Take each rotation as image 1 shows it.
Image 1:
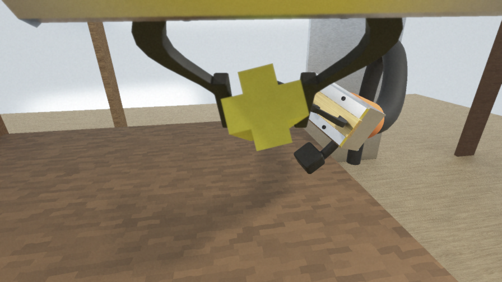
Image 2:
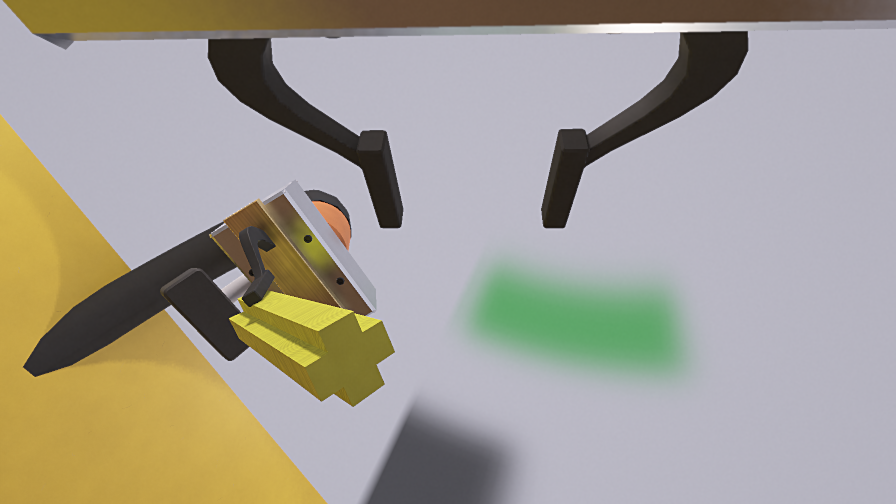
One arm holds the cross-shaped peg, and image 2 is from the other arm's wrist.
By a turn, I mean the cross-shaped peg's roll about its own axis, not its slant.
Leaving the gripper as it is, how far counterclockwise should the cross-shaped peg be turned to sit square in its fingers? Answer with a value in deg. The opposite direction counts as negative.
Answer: -14

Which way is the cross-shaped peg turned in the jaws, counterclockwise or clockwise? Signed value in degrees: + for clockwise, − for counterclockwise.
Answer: -14
